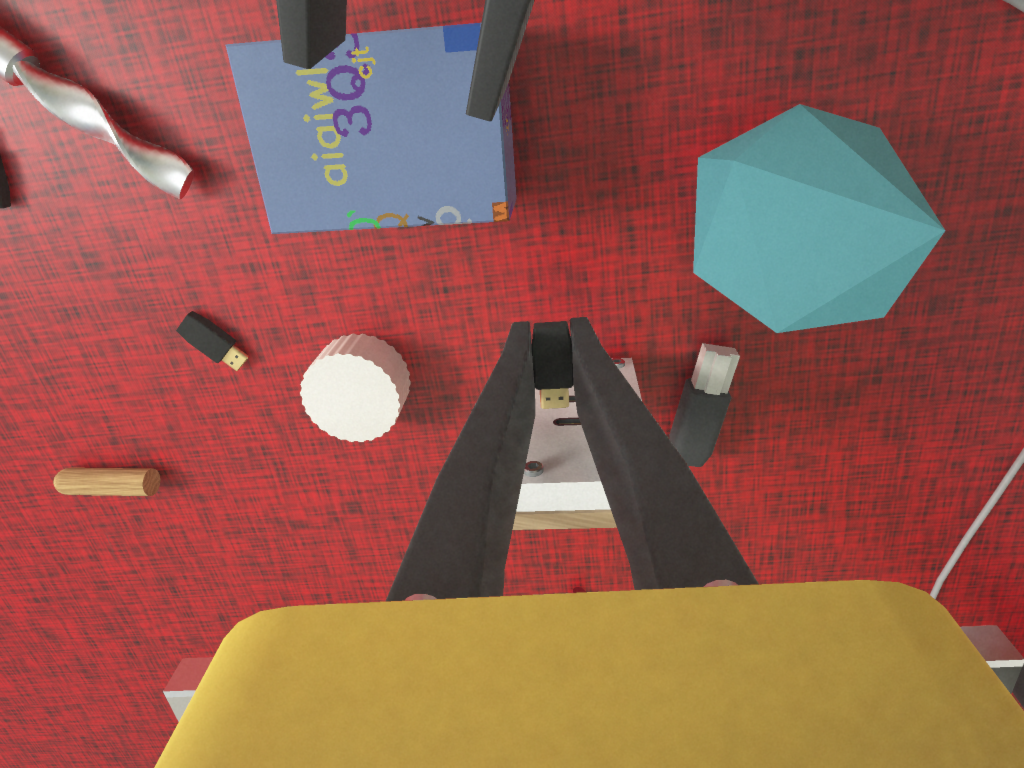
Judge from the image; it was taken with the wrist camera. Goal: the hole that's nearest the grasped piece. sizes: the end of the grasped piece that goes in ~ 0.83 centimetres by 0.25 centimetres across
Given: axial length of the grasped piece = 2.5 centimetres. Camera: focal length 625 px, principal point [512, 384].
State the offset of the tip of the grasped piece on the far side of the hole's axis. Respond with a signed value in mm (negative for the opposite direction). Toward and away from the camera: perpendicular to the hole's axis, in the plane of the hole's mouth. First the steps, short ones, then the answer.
Tip at [554, 406], hole at [570, 421]
Gap along the axis ≈ 6.6 mm
Pushed straight in, it lands at [556, 426]
Its miss has a component of 3.9 px to the near side
Scale that way ≈ 1.74 px/mm
Offset = 3.9 / 1.74 = 2.2 mm
Final answer: -2.2
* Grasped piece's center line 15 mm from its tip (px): [552, 359]
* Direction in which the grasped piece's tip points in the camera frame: [0.08, 0.89, 0.45]
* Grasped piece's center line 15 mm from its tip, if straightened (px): [551, 359]
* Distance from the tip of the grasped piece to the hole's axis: 4.7 mm
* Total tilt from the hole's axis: 1 degree
